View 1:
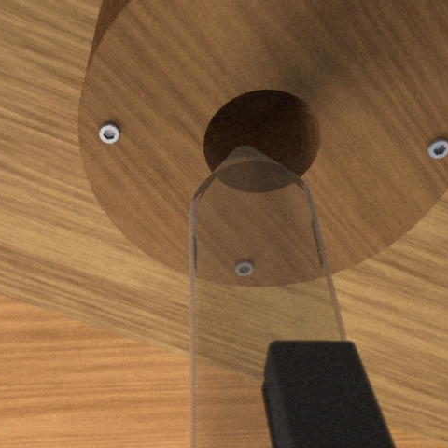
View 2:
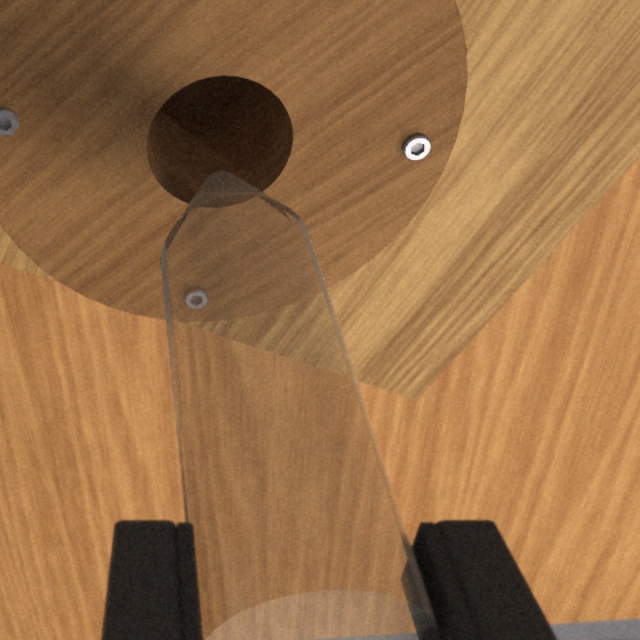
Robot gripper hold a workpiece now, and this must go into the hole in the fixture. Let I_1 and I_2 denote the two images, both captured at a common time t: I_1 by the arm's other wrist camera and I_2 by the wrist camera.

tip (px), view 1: (244, 157)
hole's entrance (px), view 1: (261, 143)
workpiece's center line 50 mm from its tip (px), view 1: (261, 299)
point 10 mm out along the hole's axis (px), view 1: (266, 165)
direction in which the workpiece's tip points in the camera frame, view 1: [0.06, -0.64, 0.77]
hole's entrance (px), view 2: (219, 145)
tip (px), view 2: (220, 185)
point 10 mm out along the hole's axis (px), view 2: (224, 171)
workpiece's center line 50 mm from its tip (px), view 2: (258, 367)
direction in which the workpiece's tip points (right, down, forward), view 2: [-0.02, -0.66, 0.75]
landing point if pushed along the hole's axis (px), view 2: (217, 167)
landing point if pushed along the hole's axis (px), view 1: (241, 143)
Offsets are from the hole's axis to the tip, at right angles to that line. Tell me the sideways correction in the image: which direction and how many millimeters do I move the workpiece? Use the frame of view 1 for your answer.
Right, 4.7 mm
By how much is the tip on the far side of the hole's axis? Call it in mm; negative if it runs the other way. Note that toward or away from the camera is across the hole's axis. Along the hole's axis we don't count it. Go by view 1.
-1.4
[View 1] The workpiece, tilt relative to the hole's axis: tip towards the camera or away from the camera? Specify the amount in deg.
0°
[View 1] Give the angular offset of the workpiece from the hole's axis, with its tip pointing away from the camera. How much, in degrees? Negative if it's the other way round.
0
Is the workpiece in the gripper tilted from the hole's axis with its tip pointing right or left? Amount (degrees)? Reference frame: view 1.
right, 1°
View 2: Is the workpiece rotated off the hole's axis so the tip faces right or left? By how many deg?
0°
